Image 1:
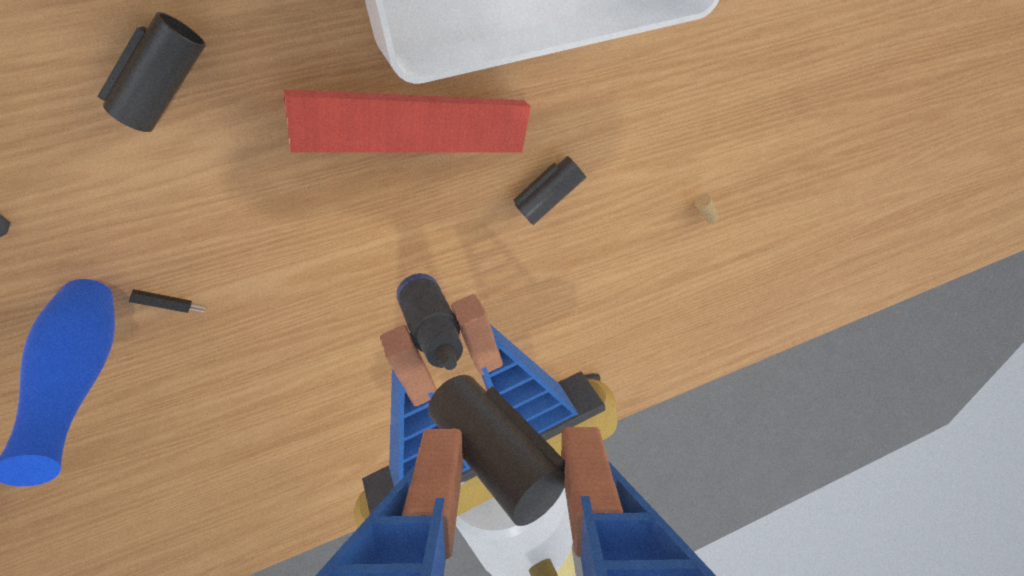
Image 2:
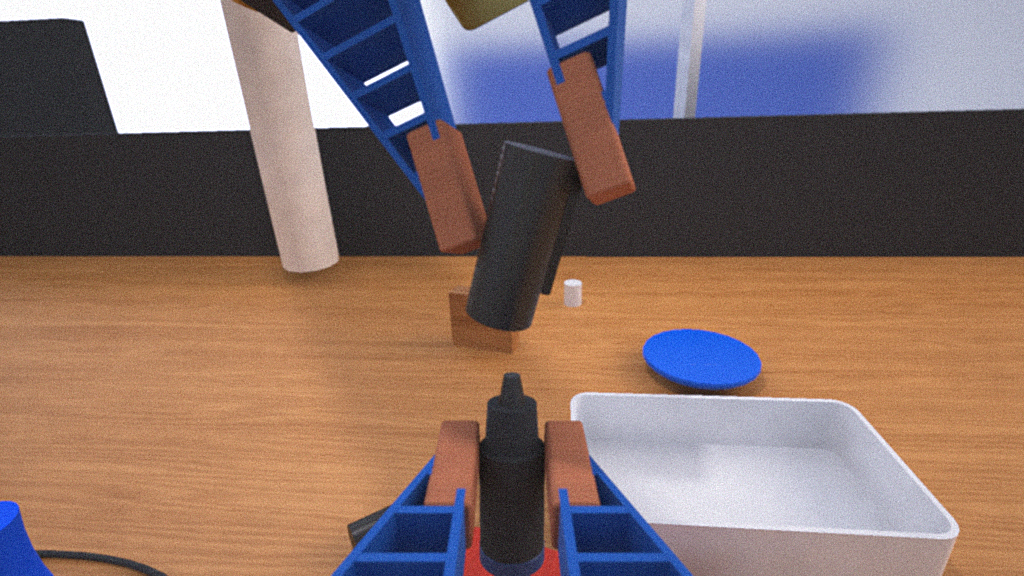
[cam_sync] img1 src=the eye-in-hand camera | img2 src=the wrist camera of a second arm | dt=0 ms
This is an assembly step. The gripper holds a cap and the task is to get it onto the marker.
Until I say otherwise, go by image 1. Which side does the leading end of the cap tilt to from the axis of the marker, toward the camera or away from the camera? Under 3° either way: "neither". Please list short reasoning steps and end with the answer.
If it were straight, the cap would be seen about 42° from end-on
It's seen about 52° from end-on
Its back end leans 52 - 42 = 10° away from the camera, so its leading end points toward the camera
Answer: Toward
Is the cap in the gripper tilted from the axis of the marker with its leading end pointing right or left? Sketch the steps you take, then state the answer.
Leading end at (452, 398)
30 mm back along its center line: (510, 464)
If it were straight, that would be at (482, 469)
The difference has a component of 28.1 px right
At about 3.83 px/mm, that's 28.1 / 3.83 = 7.3 mm
Its back end leans asin(7.3 / 30) = 14° that way, so its leading end points left
Answer: Left
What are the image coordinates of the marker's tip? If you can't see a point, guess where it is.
(450, 364)
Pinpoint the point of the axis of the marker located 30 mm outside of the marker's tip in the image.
(477, 424)
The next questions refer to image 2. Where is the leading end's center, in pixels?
(498, 316)
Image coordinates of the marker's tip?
(511, 375)
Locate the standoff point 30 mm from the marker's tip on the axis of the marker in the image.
(511, 261)
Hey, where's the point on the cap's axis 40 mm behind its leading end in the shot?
(538, 162)
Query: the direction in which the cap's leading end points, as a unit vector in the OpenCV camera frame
[-0.24, 0.92, 0.32]
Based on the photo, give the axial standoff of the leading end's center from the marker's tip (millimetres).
15.7 mm
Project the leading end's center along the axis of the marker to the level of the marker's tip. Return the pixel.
(498, 374)
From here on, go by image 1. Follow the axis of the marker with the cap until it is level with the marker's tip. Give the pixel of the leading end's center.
(440, 368)
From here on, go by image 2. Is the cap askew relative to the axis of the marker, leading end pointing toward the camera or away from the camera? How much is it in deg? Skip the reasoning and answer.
Away, 9°
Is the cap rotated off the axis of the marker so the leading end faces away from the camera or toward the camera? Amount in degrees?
Away, 9°
